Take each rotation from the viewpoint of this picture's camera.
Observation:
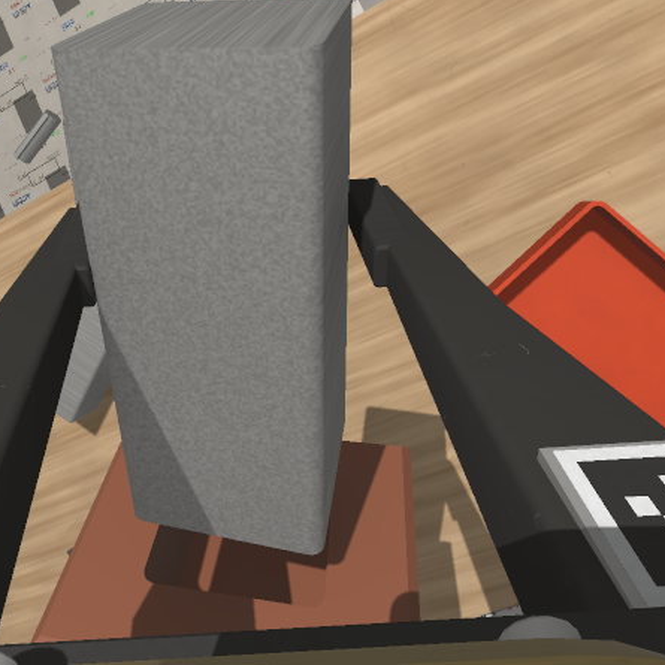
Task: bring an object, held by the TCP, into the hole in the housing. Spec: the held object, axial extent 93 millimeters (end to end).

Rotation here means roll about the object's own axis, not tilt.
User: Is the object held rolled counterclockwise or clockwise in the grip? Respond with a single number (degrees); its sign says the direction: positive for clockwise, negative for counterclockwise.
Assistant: 17.0
